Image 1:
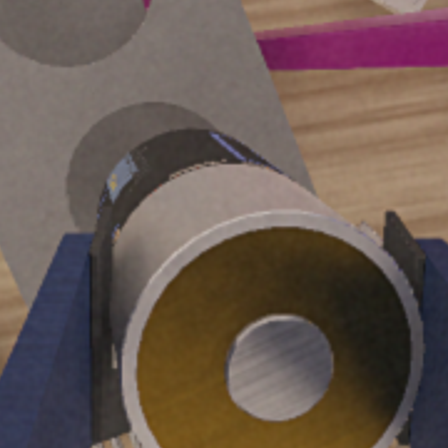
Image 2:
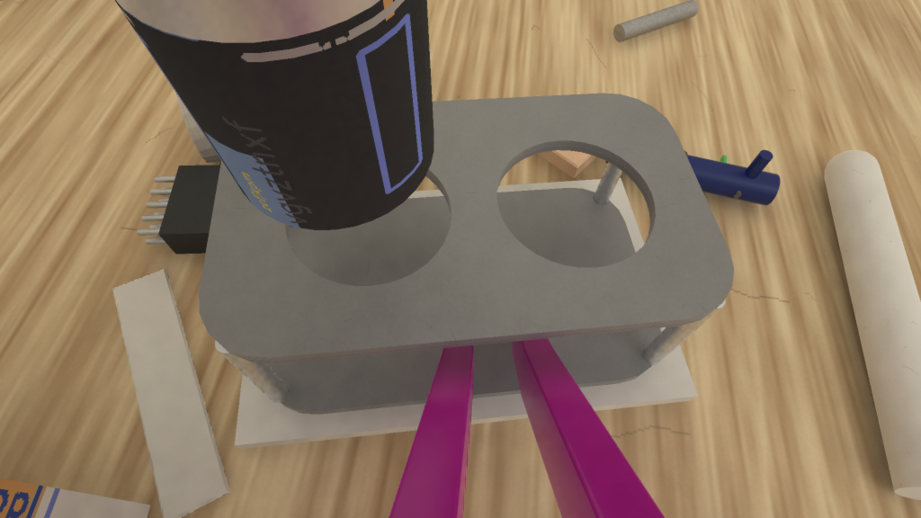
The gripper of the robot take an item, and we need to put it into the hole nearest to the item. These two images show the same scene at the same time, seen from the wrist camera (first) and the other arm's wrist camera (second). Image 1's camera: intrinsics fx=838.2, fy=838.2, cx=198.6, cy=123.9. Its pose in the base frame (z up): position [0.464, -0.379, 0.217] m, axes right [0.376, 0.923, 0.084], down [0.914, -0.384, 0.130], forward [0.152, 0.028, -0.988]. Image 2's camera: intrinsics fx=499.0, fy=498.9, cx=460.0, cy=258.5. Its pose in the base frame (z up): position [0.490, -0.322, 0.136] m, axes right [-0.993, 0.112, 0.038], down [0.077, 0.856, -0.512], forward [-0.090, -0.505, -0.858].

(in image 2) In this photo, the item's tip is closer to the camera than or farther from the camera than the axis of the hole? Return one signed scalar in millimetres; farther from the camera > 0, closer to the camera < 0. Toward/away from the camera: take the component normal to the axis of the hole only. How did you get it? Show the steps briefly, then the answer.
Tip at [335, 145], hole at [369, 213]
Gap along the axis ≈ 26.4 mm
Pushed straight in, it lands at [357, 233]
Its miss has a component of 17.7 px closer to the camera
Scale that way ≈ 3.81 px/mm
Offset = 17.7 / 3.81 = 4.6 mm
Final answer: -4.6
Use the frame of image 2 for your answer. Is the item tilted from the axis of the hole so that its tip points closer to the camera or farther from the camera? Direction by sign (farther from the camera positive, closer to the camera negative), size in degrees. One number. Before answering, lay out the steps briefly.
If it were straight, the item would be seen about 45° from end-on
It's seen about 41° from end-on
Its back end leans 45 - 41 = 4° closer to the camera, so its tip points farther from the camera
Final answer: 4
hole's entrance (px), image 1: [153, 188]
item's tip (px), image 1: [190, 220]
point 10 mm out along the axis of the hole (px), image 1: [154, 198]
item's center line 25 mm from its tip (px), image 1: [216, 263]
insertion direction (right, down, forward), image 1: [-0.08, -0.13, 0.99]
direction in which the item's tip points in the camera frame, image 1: [-0.16, -0.13, 0.98]
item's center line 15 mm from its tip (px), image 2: [312, 75]
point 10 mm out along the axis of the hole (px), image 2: [363, 183]
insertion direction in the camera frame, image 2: [-0.04, 0.51, 0.86]
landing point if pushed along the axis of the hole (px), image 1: [181, 189]
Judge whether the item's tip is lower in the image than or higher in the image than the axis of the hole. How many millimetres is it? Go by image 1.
0.4 mm lower
